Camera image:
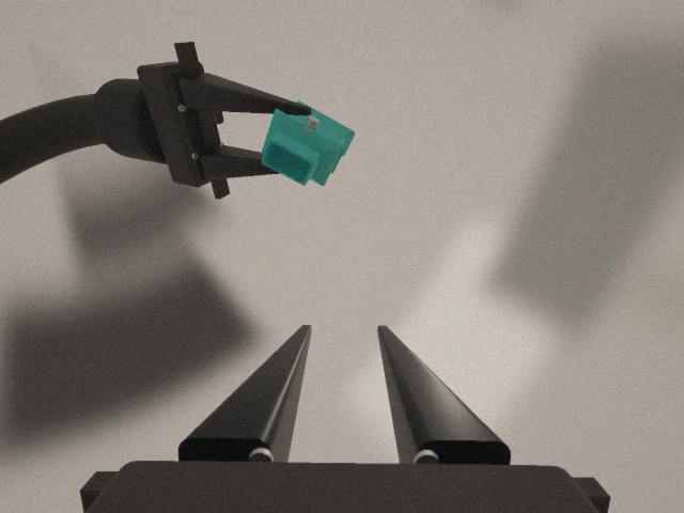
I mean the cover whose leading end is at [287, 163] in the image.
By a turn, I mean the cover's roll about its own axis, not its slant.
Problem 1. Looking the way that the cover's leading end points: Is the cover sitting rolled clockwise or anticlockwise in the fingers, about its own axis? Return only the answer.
Anticlockwise
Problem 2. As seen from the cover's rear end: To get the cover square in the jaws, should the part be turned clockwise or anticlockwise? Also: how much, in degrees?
28° clockwise
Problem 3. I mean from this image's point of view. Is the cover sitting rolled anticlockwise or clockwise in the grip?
Clockwise
